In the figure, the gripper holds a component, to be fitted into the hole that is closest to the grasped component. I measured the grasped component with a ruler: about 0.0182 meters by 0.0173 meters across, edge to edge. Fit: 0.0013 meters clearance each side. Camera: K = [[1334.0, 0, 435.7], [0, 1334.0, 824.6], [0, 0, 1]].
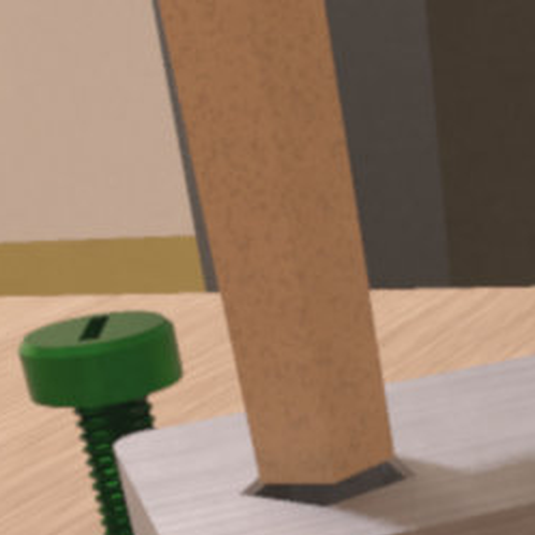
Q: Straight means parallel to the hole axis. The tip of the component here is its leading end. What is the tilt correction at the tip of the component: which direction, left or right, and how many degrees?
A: Left, 2°
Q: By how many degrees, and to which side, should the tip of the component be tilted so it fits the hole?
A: 2° to the left
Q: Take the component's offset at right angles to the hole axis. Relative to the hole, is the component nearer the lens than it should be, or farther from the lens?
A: Farther
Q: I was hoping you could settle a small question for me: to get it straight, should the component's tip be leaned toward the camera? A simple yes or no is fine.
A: No
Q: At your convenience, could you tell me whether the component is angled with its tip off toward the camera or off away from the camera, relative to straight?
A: Toward
